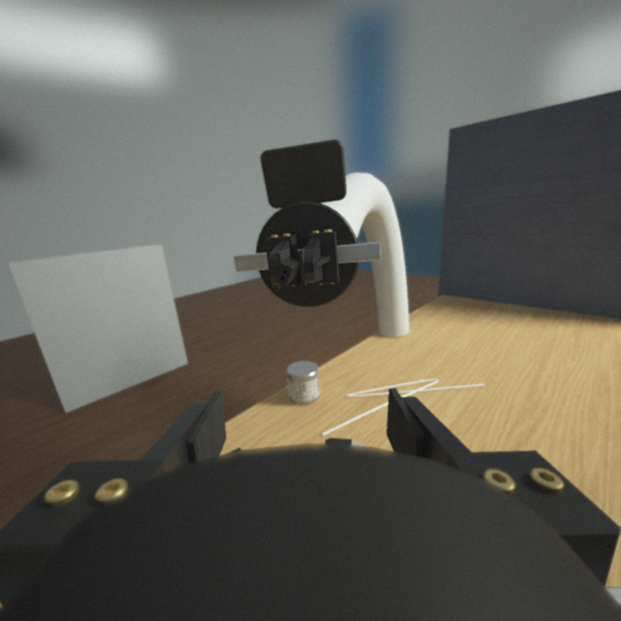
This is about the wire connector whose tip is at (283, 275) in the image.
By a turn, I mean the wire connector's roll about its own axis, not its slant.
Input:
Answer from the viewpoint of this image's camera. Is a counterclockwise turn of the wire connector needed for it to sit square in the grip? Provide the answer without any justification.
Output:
yes
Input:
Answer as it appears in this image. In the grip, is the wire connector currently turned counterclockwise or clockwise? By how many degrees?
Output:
clockwise, 26 degrees
